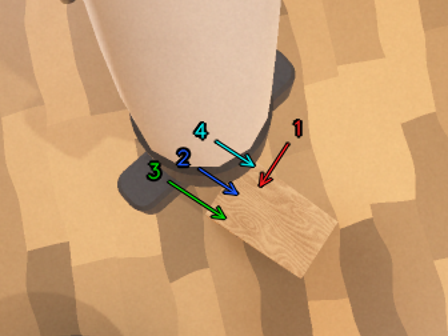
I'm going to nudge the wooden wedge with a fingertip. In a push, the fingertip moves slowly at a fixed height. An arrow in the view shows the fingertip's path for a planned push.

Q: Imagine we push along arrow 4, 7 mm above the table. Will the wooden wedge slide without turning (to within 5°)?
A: No.
